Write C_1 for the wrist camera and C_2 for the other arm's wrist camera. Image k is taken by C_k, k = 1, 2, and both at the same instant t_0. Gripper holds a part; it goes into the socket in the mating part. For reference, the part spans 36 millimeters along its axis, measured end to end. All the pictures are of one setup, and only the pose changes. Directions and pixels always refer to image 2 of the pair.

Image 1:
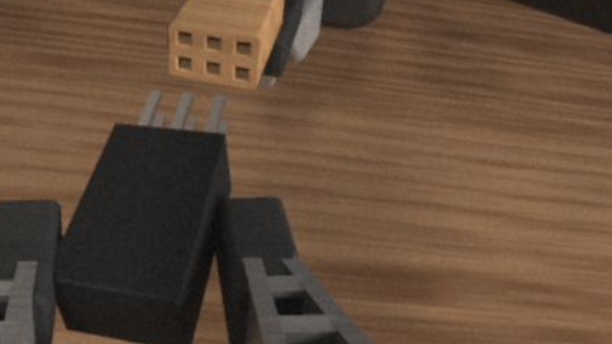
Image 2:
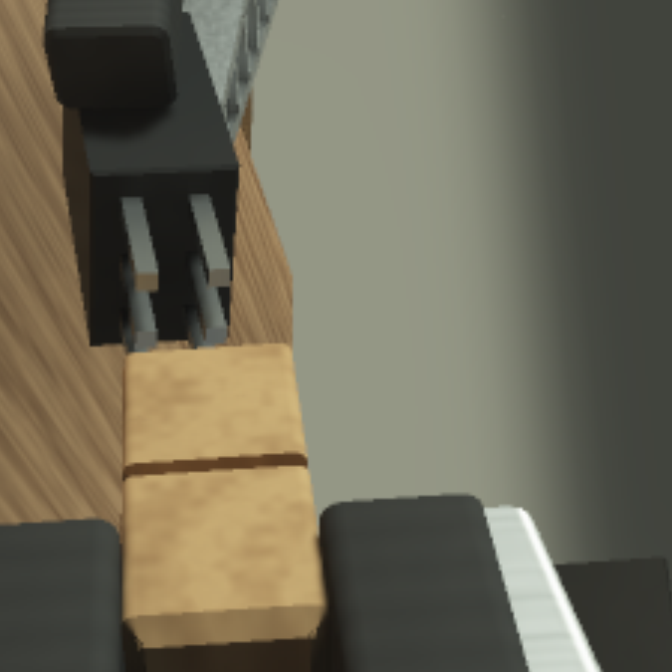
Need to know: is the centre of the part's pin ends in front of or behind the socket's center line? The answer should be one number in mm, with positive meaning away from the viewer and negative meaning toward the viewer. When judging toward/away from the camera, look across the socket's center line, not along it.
0.0

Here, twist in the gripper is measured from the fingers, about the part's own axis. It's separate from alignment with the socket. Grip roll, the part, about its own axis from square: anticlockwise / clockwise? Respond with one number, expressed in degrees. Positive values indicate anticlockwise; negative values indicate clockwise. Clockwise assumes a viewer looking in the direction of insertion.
+10

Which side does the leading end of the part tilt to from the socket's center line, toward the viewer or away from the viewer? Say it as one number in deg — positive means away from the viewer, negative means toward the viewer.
+3

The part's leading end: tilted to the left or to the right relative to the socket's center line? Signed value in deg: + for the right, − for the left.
+7

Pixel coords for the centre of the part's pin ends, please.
(180, 337)

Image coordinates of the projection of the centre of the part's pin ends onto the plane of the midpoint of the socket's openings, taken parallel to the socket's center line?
(185, 448)

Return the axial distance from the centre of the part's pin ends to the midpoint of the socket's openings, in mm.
12.6 mm

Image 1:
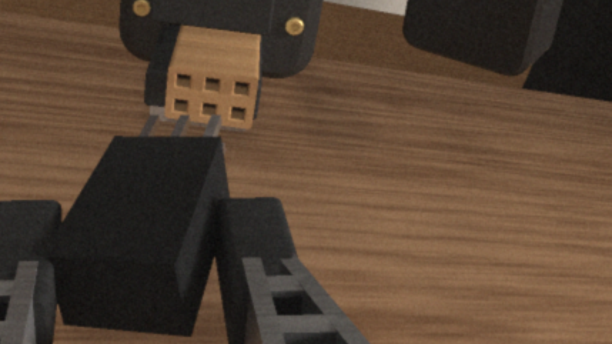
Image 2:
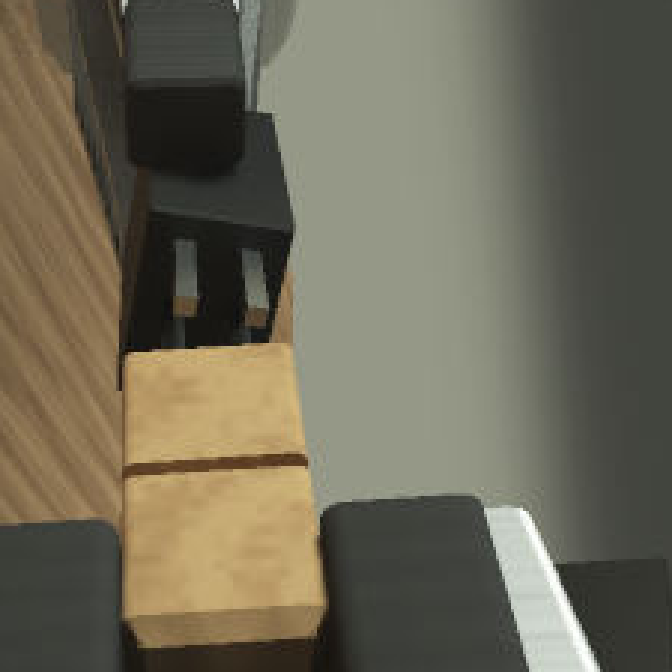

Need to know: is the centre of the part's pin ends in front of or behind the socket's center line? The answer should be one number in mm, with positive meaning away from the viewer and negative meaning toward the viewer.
+2.7

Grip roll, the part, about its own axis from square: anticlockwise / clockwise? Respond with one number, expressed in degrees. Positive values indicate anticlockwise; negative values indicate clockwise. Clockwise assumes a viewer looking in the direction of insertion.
+11

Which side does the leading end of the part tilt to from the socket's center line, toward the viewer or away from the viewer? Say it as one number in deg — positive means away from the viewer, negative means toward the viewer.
-7

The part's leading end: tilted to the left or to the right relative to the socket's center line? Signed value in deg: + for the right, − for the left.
0

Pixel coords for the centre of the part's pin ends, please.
(208, 373)

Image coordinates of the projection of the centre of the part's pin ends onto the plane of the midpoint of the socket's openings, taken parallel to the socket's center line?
(215, 478)

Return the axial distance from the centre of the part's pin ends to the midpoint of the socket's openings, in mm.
11.8 mm
